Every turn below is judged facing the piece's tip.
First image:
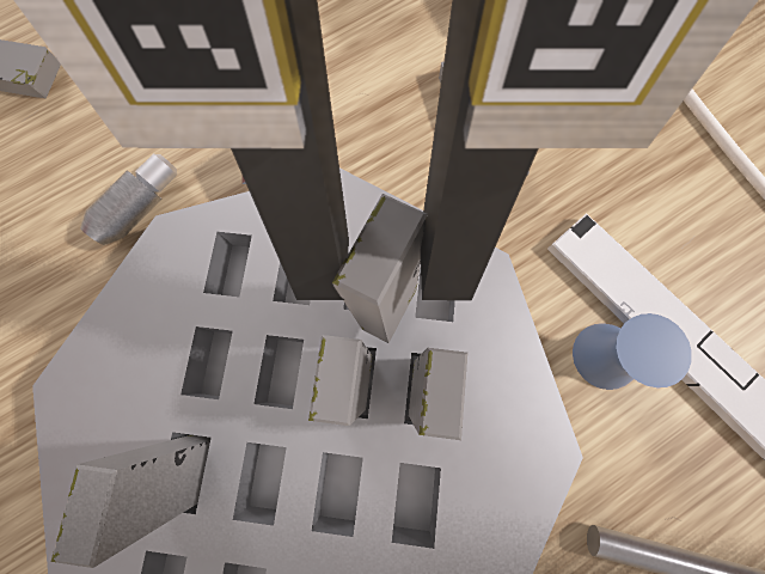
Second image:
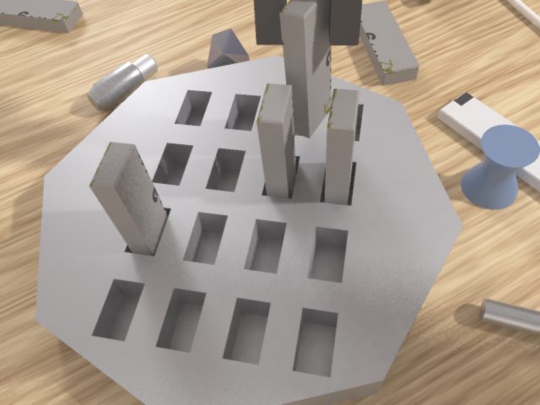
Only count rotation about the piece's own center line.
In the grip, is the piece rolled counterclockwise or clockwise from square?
Counterclockwise
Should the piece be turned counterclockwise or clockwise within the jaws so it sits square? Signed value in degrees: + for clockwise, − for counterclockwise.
27
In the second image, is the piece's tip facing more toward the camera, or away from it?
Away
